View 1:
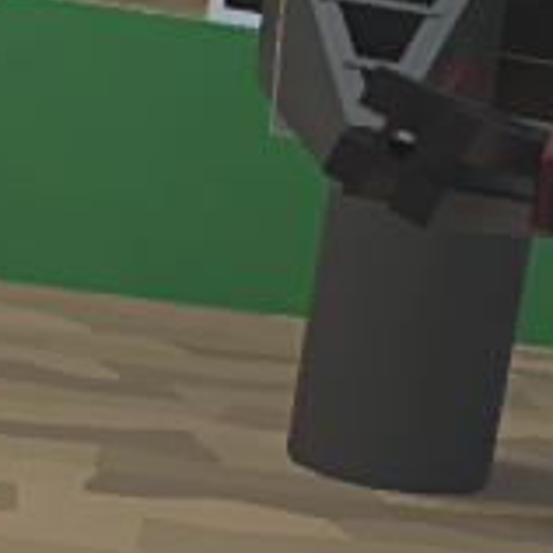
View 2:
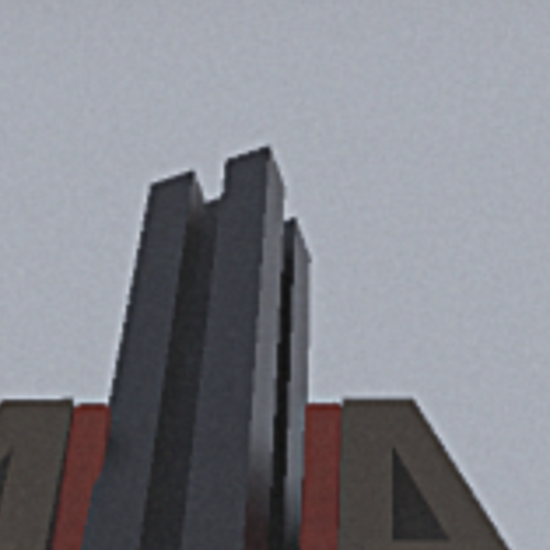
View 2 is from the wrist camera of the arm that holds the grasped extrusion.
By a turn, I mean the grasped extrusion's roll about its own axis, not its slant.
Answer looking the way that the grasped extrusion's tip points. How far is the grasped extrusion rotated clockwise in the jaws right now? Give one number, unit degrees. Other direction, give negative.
-18
